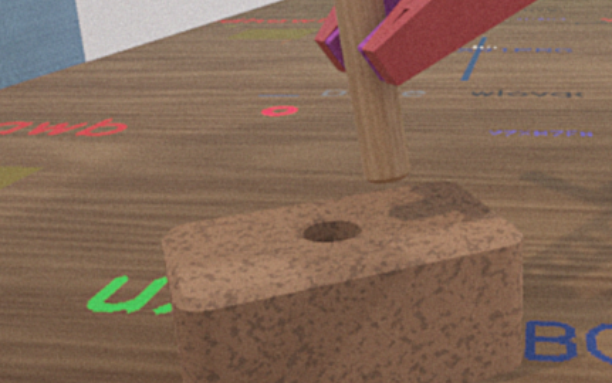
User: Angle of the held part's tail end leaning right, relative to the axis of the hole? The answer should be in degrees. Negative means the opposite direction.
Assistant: -6

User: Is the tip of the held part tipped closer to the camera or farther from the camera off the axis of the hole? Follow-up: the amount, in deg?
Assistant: Closer, 7 degrees

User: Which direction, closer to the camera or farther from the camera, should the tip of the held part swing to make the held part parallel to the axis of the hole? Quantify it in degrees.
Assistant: Farther, 7 degrees

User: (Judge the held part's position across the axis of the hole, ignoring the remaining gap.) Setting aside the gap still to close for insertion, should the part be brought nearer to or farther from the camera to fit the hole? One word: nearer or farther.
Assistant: nearer

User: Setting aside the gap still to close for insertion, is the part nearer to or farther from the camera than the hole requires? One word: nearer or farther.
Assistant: farther

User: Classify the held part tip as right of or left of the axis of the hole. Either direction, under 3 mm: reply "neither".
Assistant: Right

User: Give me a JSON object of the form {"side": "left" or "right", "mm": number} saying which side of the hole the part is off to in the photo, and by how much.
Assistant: {"side": "right", "mm": 10.3}

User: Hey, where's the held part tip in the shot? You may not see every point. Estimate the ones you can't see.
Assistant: (388, 178)

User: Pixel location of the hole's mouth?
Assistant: (332, 228)

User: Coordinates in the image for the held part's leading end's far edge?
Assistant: (387, 175)

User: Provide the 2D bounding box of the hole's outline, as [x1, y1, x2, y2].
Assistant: [302, 217, 361, 241]

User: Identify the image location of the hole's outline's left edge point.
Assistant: (302, 231)

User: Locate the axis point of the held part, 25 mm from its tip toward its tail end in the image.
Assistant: (364, 37)

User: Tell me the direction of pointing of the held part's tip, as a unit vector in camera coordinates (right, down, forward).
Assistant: [0.15, 0.97, 0.20]

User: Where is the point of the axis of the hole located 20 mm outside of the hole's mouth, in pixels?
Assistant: (323, 116)

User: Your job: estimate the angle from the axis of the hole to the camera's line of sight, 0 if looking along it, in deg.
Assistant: 67 degrees

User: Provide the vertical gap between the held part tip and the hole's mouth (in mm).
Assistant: 6.9 mm

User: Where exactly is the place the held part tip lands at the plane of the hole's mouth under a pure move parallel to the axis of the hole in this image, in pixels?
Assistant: (390, 215)

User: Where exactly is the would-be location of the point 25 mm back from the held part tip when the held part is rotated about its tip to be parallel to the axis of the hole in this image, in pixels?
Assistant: (381, 37)

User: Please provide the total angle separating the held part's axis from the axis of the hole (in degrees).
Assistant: 9 degrees
